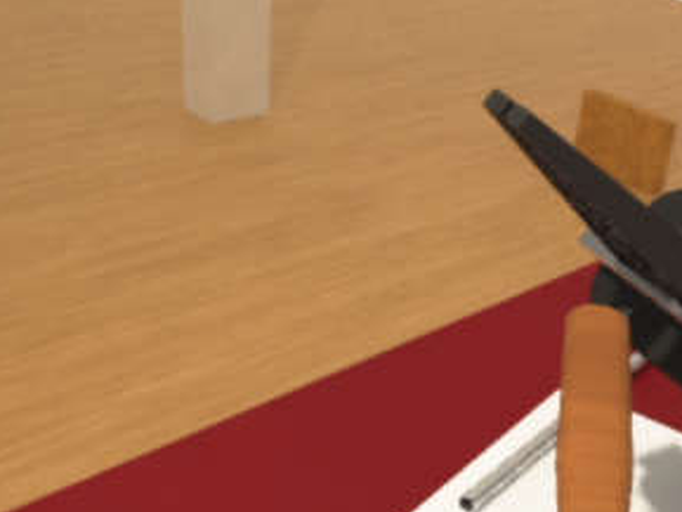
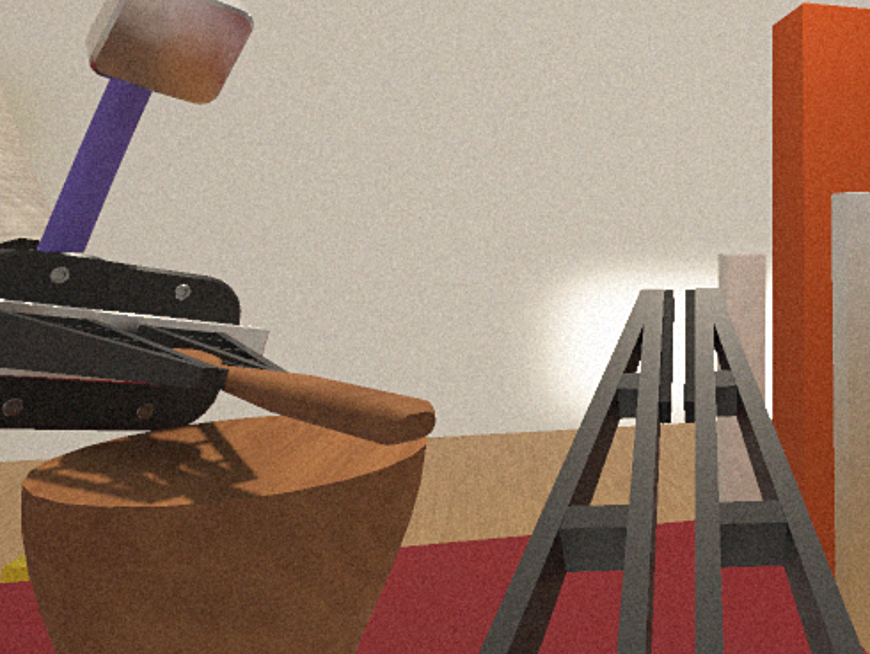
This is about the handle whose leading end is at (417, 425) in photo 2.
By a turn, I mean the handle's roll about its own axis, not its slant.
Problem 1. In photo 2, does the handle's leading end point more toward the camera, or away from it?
Toward
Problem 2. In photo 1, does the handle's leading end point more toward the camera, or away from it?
Away
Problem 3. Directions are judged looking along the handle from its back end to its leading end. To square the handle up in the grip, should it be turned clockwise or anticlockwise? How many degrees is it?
10.9 deg anticlockwise
